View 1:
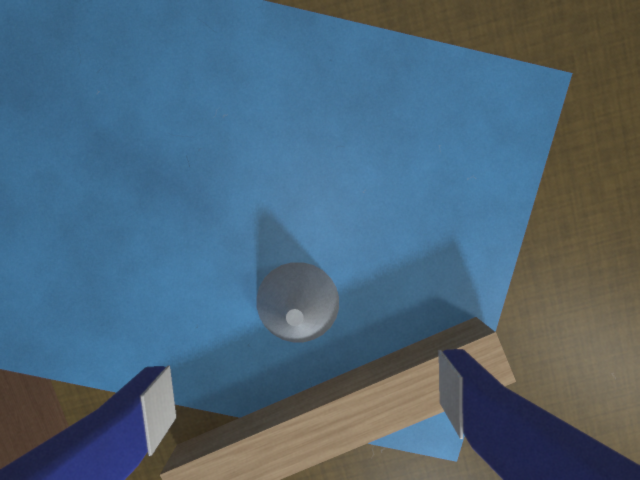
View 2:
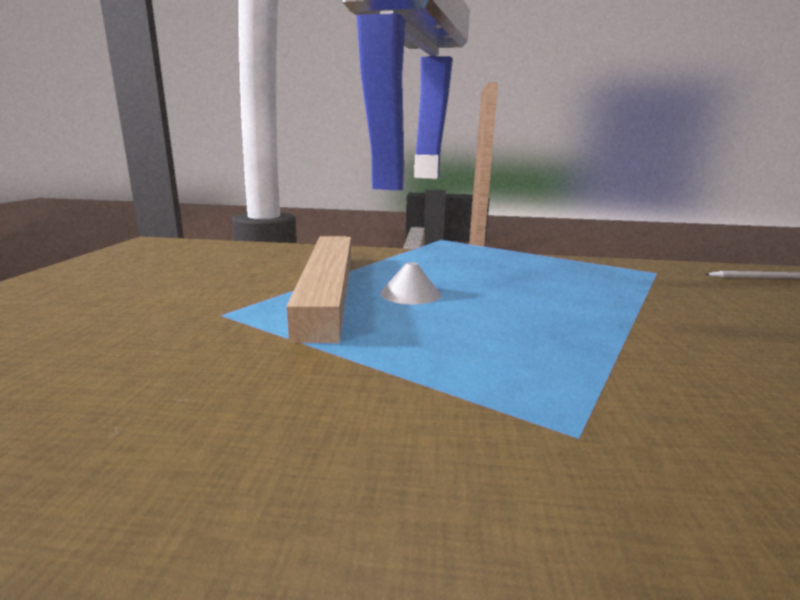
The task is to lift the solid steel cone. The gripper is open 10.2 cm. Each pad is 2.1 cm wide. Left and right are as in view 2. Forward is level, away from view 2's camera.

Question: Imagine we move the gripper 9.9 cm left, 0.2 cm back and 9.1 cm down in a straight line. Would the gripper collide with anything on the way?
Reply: Yes
